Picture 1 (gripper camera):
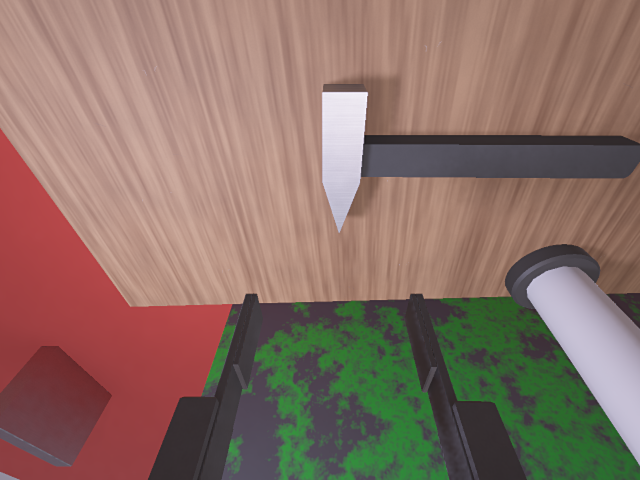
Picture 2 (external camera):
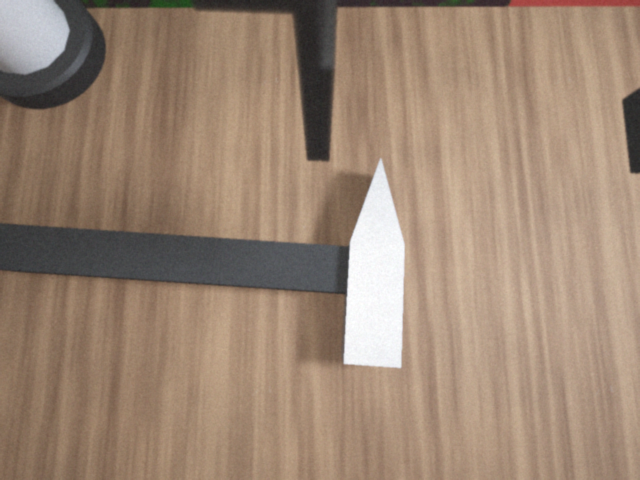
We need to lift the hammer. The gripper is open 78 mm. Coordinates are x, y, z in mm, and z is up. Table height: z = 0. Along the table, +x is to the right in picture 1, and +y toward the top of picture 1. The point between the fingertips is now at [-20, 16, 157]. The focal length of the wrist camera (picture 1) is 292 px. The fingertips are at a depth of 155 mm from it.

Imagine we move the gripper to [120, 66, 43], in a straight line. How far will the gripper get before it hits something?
All the way

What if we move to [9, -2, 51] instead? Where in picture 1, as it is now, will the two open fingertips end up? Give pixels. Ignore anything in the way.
[320, 222] and [411, 221]

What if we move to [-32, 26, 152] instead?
[237, 285] and [384, 285]
